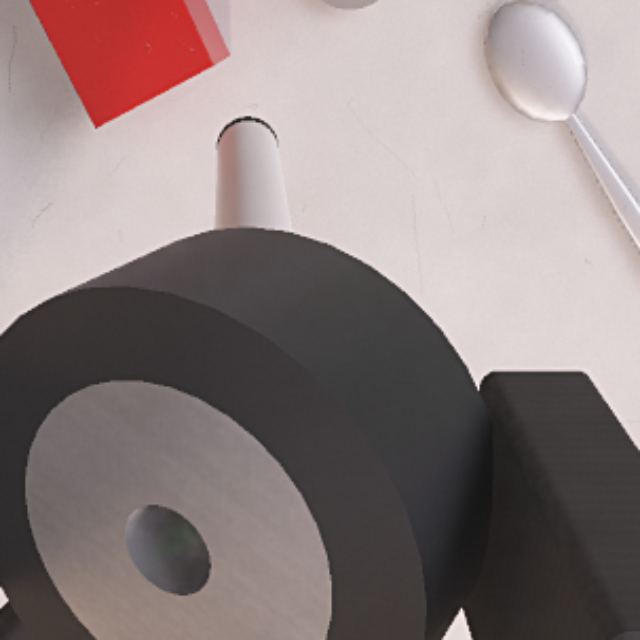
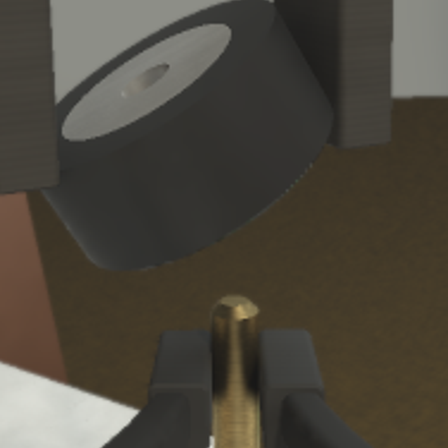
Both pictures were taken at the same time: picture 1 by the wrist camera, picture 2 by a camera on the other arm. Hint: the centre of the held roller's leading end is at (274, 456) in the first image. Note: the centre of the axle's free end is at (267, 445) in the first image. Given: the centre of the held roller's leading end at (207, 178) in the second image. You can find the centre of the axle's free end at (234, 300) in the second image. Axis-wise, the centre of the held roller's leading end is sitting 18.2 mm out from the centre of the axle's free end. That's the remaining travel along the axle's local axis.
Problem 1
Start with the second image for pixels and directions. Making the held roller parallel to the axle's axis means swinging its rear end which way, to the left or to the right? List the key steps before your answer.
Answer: Leading end at (207, 178)
20 mm back along its center line: (145, 80)
If it were straight, that would be at (204, 59)
The difference has a component of 59.2 px to the left
At about 6.18 px/mm, that's 59.2 / 6.18 = 9.6 mm
Its rear end leans asin(9.6 / 20) = 29° that way, so its leading end points to the right
Final answer: right

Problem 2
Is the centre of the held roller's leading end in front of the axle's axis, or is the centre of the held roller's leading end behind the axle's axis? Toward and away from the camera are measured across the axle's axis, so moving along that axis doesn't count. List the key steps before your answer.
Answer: The second image: leading end at (207, 178), axle at (234, 300)
The first image: leading end at (274, 456), axle at (267, 445)
Let g be the gap along the axis, d the offset away from the second image's camera, and s the offset to the right in the second image
s ≈ -4.0 mm
In the second image it looks 20.1 mm out along the axis: 0.93 g + 0.38 d = 20.1
In the first image it looks 1.2 mm out along the axis: 0.51 g - 0.75 d + 0.41 s = 1.2
Solving: g = 18.1 mm, d = 8.5 mm
Final answer: behind

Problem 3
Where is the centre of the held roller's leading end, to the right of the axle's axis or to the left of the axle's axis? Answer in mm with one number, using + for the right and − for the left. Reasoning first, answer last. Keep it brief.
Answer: Leading end at (207, 178), axle at (234, 300)
Gap along the axis ≈ 18.2 mm
Pushed straight on, it lands at (209, 281)
Its miss has a component of 24.2 px to the left
Scale that way ≈ 6.01 px/mm
Offset = 24.2 / 6.01 = 4.0 mm
Final answer: -4.0

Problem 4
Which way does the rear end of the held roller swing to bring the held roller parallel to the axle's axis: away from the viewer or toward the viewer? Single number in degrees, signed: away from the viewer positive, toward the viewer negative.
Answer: +11
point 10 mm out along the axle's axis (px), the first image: (270, 489)
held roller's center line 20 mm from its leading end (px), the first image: (167, 550)
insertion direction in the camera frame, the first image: [0.00, -0.53, 0.85]
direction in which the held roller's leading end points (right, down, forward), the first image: [0.50, -0.42, 0.76]
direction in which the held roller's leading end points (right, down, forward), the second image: [0.51, 0.80, 0.32]
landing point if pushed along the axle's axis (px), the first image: (268, 375)
